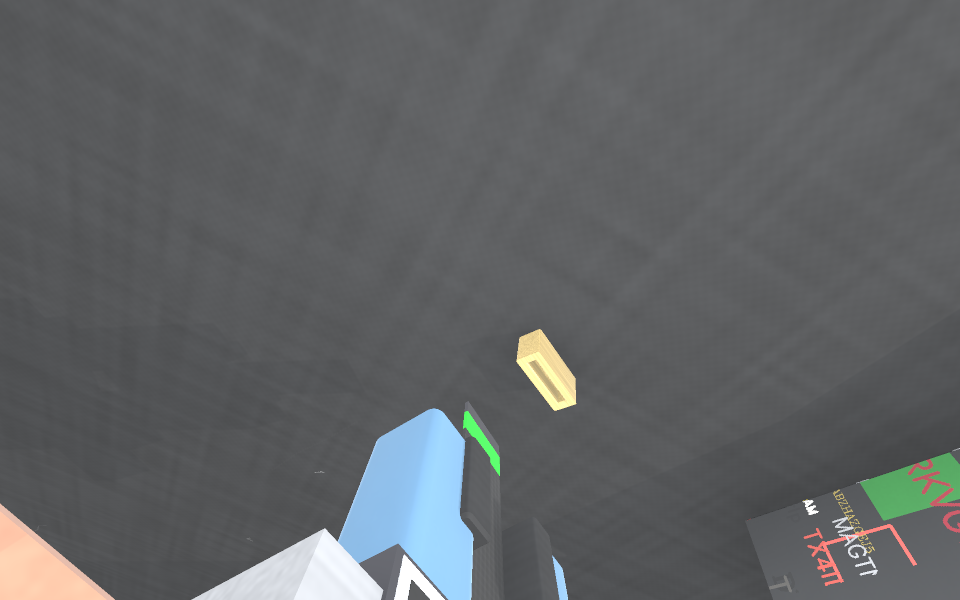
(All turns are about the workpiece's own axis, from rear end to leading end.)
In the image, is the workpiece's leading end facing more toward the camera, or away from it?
Away

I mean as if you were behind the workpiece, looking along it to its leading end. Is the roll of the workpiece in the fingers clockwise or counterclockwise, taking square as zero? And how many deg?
2.1° clockwise

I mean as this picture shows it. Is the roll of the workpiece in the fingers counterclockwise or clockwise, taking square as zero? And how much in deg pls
2.1° clockwise

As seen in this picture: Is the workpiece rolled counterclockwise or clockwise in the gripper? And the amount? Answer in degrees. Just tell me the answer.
2.1° clockwise
